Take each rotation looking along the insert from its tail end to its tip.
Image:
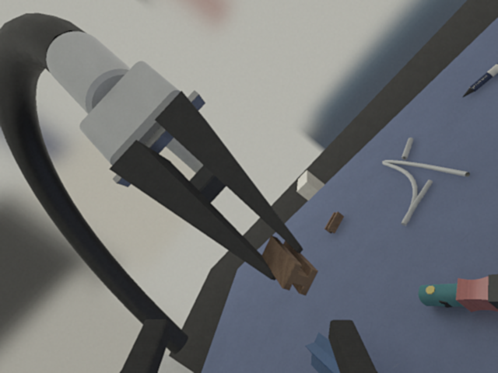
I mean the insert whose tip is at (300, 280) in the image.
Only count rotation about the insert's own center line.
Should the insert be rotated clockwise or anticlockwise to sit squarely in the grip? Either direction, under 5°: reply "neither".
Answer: Anticlockwise

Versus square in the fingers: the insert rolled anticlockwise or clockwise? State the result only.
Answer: Clockwise
